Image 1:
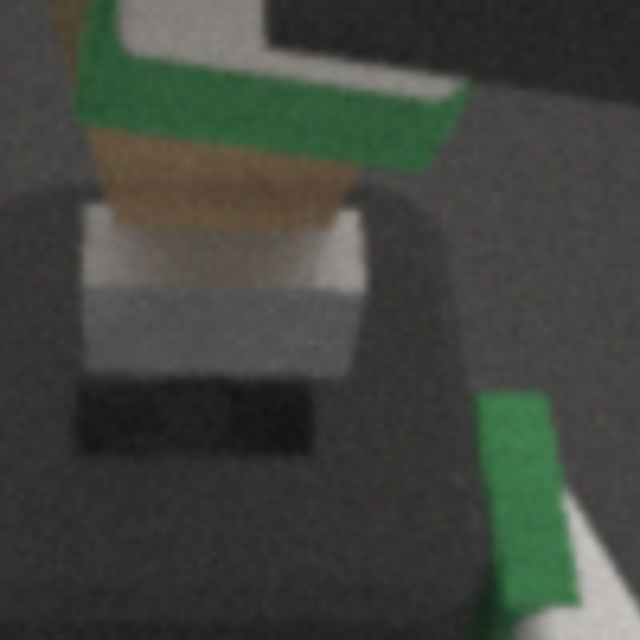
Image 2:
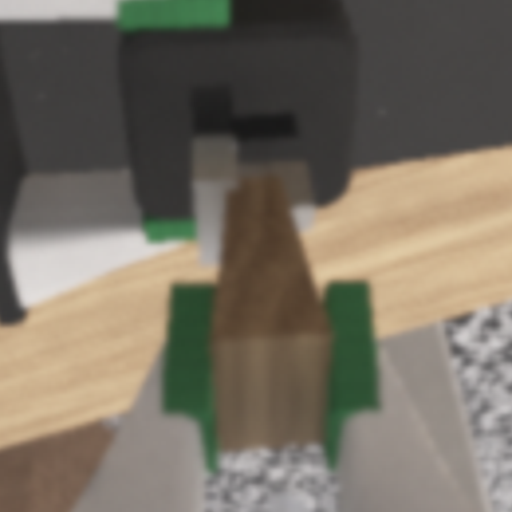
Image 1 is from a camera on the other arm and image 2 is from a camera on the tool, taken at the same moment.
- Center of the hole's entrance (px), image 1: (194, 354)
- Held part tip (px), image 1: (217, 273)
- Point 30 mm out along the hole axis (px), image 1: (190, 91)
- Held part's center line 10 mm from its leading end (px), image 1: (222, 188)
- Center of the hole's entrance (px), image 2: (246, 128)
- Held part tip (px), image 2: (251, 174)
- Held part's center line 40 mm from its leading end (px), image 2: (270, 382)
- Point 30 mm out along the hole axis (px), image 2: (262, 249)
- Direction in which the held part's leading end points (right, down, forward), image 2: [-0.10, -0.59, 0.80]
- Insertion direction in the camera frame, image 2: [-0.12, -0.57, 0.82]
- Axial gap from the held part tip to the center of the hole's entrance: 10.7 mm
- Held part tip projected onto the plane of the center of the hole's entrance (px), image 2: (246, 136)
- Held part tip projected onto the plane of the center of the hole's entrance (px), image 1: (216, 354)
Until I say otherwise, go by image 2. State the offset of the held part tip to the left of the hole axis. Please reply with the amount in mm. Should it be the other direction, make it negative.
0.2
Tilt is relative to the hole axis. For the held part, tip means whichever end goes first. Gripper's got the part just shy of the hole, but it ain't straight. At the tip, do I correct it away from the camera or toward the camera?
Away
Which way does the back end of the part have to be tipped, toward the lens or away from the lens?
Toward the lens
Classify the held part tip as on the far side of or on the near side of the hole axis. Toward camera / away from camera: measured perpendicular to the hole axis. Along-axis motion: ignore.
Far side
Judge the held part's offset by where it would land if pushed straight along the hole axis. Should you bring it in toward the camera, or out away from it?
In toward the camera
